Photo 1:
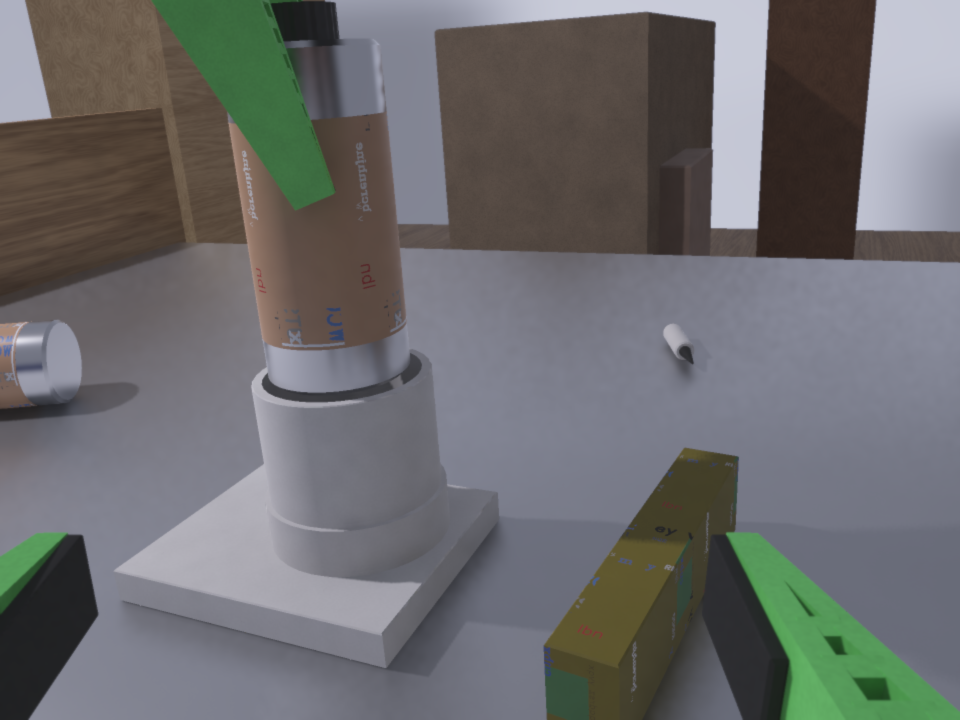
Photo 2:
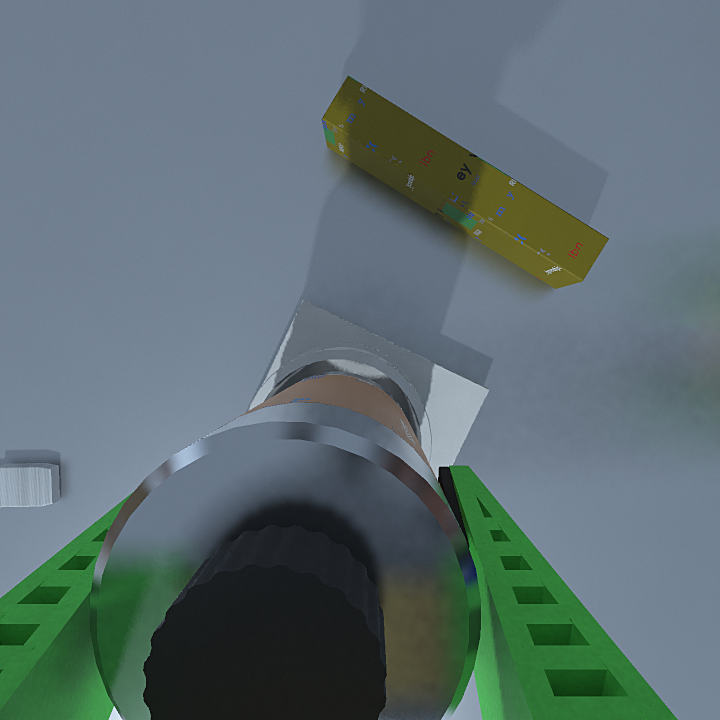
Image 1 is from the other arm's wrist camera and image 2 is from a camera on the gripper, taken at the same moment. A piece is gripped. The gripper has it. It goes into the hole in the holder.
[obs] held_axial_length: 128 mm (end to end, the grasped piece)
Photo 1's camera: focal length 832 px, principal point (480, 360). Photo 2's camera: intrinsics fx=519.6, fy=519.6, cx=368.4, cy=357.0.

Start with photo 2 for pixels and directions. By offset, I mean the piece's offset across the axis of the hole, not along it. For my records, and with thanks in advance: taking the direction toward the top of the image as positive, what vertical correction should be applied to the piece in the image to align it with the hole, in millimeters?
+0.7 mm
